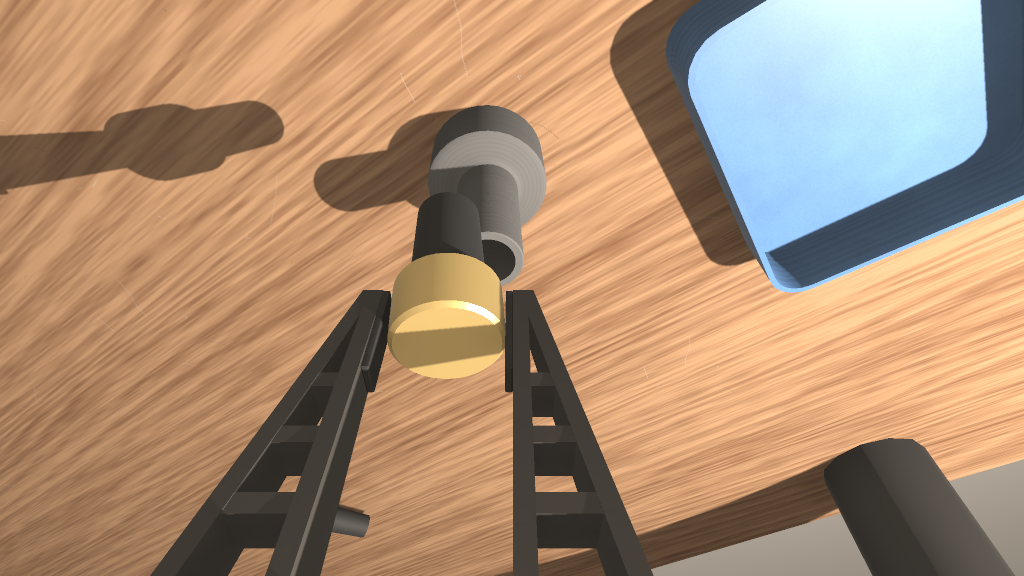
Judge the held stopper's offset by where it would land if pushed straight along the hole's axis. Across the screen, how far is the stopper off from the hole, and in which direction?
12 mm to the left
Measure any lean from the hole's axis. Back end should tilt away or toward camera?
toward
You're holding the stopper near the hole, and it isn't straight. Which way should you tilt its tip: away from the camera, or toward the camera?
away
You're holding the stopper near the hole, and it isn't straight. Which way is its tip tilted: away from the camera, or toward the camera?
toward
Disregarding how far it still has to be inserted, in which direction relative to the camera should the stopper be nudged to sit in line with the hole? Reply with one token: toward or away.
away
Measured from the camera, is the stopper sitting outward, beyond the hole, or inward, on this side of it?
Inward
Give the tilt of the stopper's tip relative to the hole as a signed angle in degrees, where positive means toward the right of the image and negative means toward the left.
-3°
